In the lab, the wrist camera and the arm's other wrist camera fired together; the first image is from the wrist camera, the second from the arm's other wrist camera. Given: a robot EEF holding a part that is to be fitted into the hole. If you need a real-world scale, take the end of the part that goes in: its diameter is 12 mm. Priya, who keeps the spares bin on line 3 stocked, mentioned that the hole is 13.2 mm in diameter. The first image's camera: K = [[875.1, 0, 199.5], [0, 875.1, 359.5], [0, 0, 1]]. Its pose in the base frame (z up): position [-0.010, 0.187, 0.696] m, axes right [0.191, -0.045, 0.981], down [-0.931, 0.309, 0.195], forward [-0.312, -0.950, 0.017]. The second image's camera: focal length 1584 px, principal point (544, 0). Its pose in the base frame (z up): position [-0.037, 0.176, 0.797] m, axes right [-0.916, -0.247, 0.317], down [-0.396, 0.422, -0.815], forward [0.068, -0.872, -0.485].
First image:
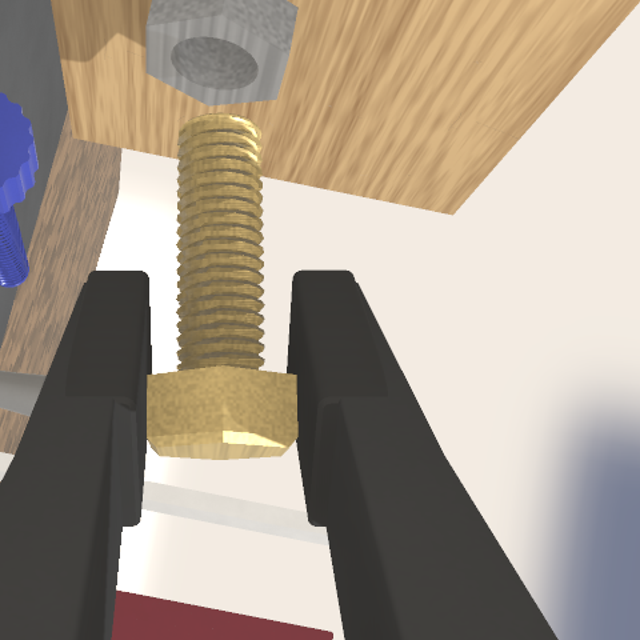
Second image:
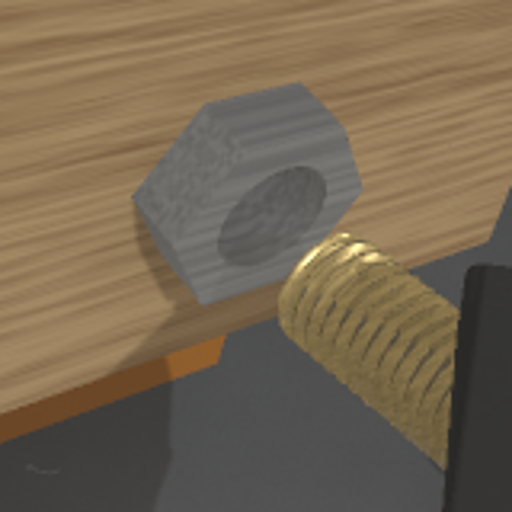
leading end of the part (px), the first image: (219, 132)
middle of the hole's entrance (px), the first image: (214, 64)
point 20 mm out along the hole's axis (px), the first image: (188, 187)
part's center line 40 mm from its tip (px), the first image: (221, 413)
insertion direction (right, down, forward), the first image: [0.19, -0.95, 0.24]
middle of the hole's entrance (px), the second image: (273, 217)
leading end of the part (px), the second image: (324, 284)
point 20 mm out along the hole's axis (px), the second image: (389, 349)
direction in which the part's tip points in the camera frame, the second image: [-0.70, -0.40, 0.59]
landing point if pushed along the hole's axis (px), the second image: (254, 204)
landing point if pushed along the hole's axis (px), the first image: (234, 56)

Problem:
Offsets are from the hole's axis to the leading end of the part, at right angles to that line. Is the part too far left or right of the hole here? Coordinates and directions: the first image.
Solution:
right

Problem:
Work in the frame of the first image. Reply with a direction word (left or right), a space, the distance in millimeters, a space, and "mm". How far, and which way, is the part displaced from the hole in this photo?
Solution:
right 3 mm

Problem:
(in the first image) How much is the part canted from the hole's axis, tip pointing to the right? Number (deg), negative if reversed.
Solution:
-11

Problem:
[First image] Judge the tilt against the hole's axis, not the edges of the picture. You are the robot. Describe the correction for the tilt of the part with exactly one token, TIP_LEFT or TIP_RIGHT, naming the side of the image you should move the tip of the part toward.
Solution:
TIP_RIGHT

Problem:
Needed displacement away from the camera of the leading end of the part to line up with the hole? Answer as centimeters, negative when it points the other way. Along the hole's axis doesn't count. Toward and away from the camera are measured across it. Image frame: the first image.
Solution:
0.3

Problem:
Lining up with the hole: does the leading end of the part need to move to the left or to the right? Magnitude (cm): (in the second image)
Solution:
right, 0.1 cm
